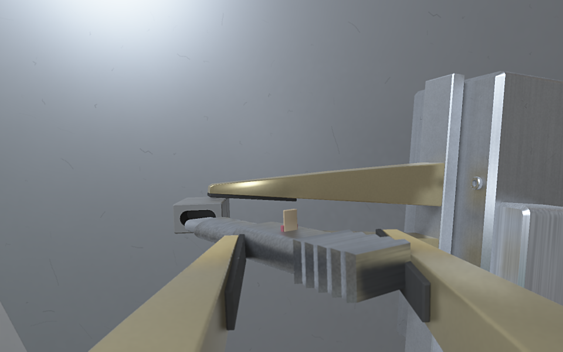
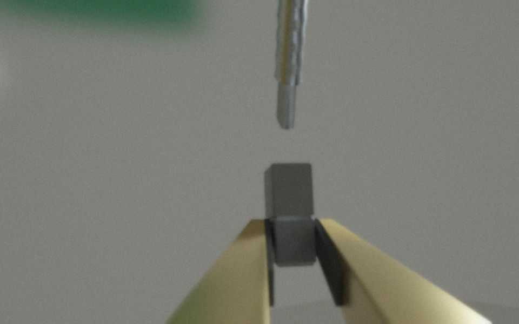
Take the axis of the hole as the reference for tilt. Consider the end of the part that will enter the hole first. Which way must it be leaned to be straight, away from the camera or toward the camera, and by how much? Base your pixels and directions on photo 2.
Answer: Toward the camera, 34°
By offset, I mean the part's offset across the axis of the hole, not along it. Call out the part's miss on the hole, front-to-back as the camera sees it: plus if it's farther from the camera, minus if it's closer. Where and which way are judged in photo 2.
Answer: -2 mm
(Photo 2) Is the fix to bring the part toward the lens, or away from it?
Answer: Away from the lens, 2 mm.
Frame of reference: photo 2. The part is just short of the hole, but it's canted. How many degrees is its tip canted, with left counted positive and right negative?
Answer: +5°
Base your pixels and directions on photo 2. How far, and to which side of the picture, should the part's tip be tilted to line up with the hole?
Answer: 5° to the right
